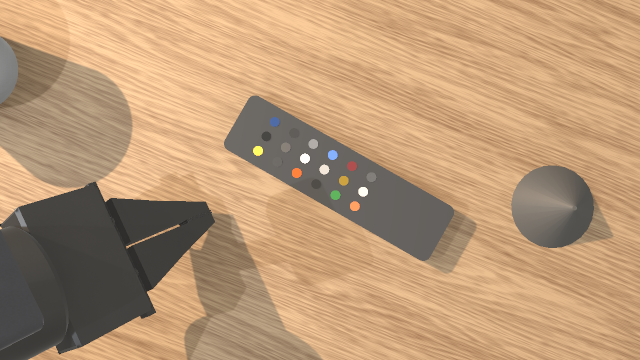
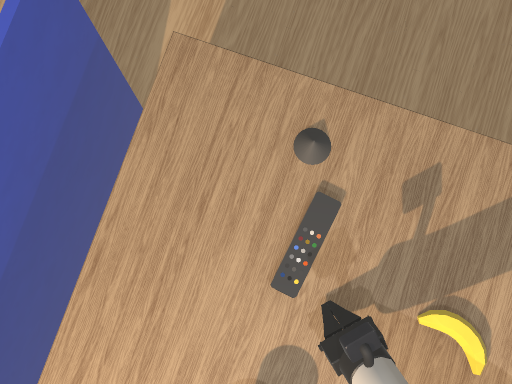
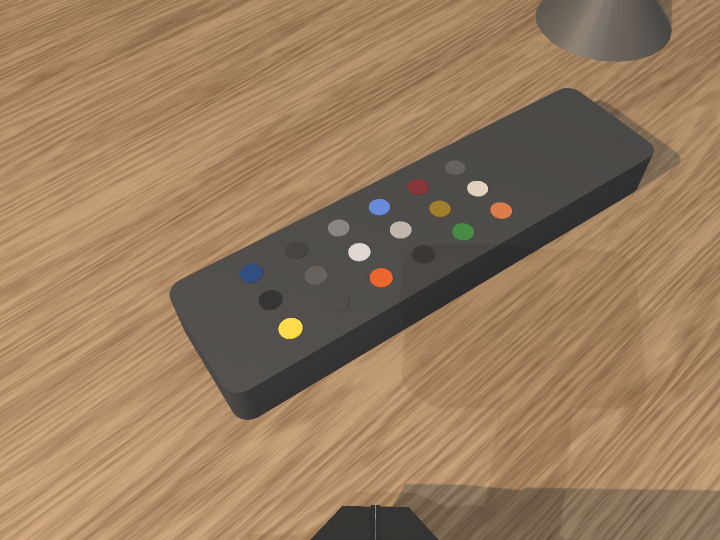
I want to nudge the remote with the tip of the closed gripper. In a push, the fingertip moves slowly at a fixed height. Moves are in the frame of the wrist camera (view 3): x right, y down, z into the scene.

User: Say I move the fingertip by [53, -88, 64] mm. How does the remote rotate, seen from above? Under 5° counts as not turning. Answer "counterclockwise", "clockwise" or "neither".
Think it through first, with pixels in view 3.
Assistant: The push goes from [375, 528] to [524, 200].
In view 3, it goes mostly up.
The center of mass is at [428, 231]. Projected to the push's height, it's at [429, 227].
The push's line passes right of the center of mass.
Pushing up, right of the center of mass, turns it counterclockwise.
Answer: counterclockwise

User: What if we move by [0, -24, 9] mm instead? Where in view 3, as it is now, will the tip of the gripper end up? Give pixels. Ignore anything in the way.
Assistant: [374, 422]
